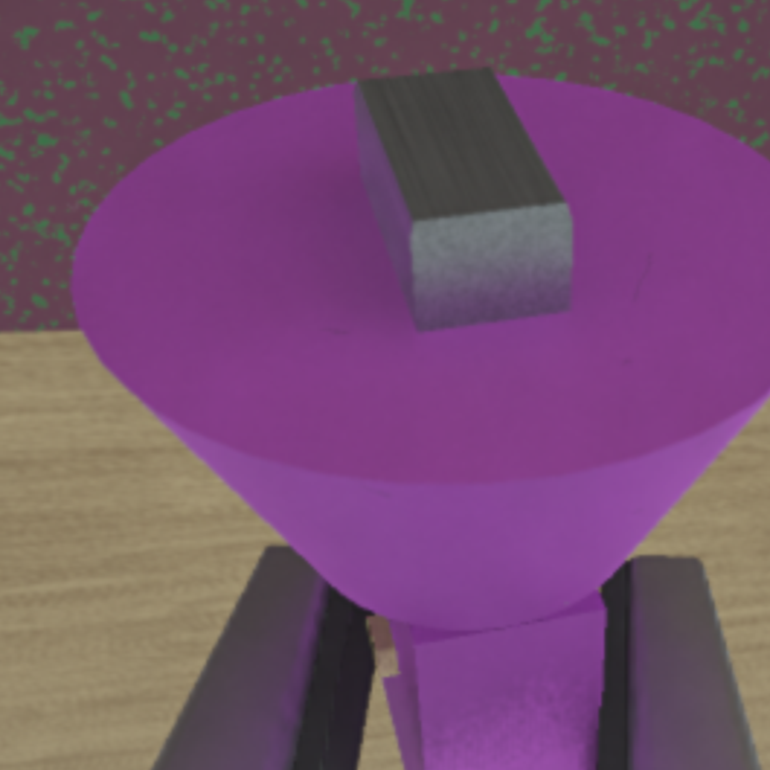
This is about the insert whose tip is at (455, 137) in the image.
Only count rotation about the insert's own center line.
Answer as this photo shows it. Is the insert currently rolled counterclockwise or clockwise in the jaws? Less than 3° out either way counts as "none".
Counterclockwise
